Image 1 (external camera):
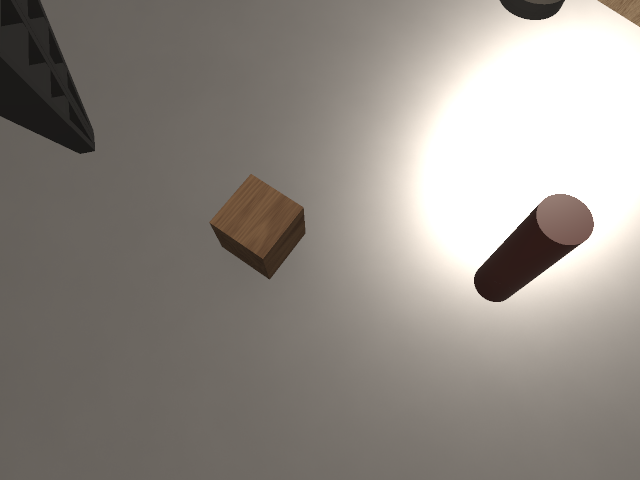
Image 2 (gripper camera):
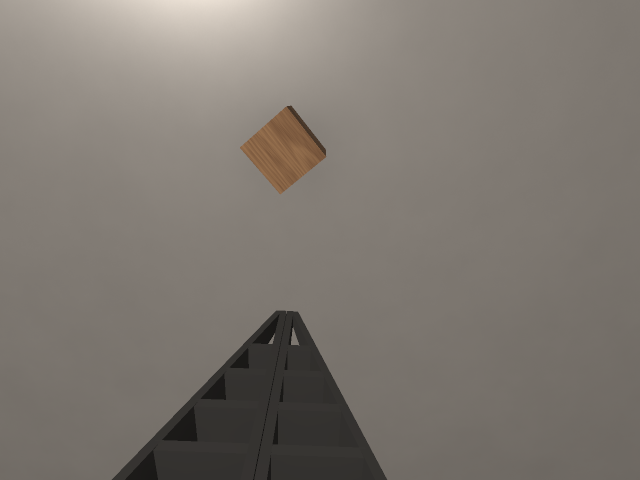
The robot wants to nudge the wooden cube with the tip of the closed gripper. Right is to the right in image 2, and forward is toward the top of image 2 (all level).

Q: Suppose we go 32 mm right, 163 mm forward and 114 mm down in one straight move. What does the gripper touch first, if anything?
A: The cylinder
